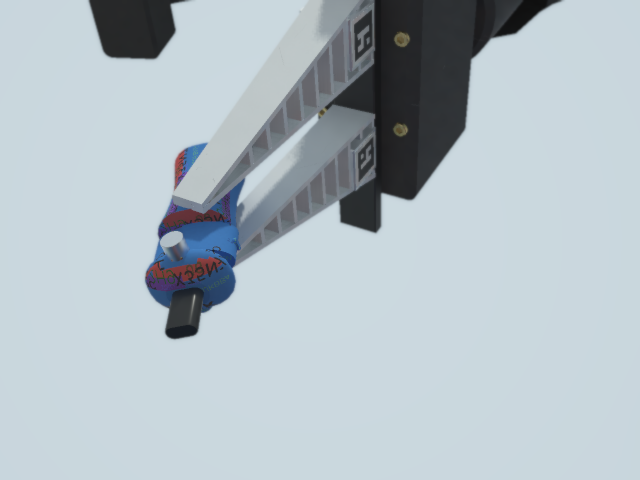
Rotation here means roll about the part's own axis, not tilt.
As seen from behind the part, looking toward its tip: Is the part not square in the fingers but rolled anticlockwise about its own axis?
No

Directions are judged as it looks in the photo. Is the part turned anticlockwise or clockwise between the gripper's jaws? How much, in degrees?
10.7° anticlockwise
